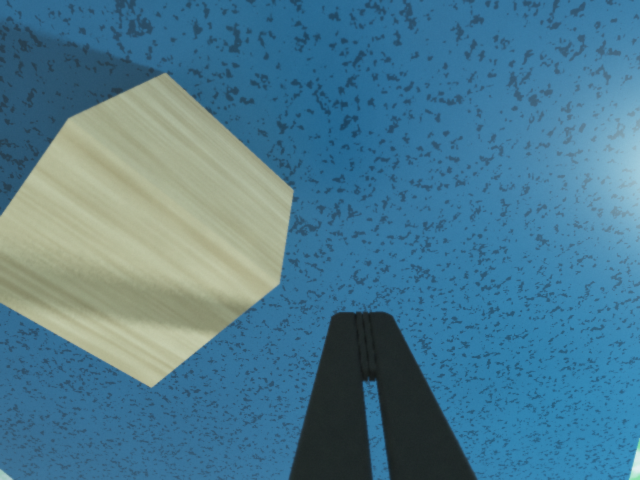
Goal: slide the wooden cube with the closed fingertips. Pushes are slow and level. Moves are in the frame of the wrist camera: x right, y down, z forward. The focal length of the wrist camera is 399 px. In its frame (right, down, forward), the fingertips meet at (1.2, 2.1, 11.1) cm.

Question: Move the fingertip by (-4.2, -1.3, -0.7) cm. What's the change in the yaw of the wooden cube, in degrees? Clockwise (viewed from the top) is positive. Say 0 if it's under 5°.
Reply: 0

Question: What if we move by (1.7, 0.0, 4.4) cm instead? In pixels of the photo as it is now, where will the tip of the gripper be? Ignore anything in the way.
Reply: (392, 294)

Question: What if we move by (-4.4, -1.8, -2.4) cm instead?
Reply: (173, 252)
